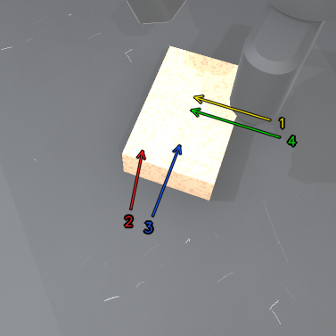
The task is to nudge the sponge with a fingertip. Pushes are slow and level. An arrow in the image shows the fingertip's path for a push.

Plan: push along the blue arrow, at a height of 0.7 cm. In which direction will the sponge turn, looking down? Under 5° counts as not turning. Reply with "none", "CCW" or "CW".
none
